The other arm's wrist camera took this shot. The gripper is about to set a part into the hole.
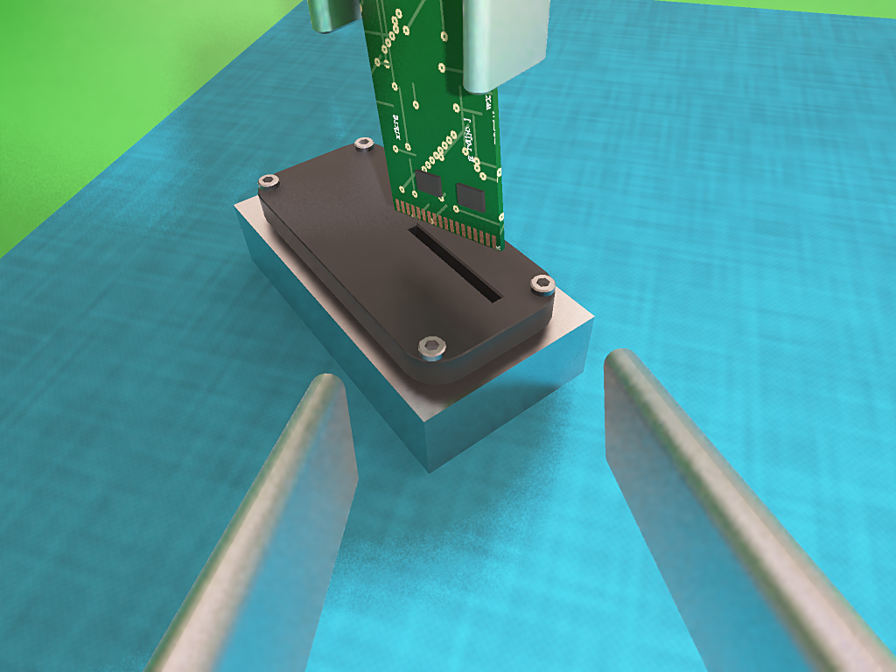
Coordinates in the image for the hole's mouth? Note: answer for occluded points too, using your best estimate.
[451, 260]

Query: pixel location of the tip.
[446, 228]

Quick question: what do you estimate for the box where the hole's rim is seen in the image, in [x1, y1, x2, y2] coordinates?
[407, 223, 501, 301]

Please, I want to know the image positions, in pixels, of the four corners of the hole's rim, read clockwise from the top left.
[407, 228], [416, 223], [501, 296], [492, 301]

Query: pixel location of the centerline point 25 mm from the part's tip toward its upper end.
[436, 136]

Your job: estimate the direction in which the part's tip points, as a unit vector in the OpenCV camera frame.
[0.10, 0.76, 0.64]

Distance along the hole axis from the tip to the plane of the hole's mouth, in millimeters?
12.5 mm

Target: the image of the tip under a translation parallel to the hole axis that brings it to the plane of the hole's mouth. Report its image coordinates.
[447, 264]

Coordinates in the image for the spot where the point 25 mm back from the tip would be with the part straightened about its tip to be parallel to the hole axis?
[443, 142]

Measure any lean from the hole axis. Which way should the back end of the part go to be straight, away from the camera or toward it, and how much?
Toward the camera, 7 degrees.

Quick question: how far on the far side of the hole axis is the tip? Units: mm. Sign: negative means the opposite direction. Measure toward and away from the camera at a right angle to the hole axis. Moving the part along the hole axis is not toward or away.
-1.9

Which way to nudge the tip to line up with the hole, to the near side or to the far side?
Far side

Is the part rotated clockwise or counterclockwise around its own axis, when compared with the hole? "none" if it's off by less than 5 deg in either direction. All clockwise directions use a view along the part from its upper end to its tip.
Counterclockwise

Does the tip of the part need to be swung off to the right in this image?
No.

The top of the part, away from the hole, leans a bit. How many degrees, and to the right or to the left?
4° to the left

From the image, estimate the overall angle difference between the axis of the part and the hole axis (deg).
8
